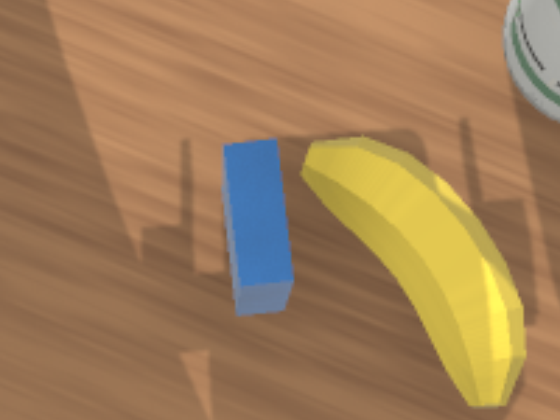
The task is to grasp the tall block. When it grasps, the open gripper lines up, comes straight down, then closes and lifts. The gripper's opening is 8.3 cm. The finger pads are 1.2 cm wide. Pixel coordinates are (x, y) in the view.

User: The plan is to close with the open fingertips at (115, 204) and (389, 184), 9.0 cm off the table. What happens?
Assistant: The fingers miss it, and close on air.
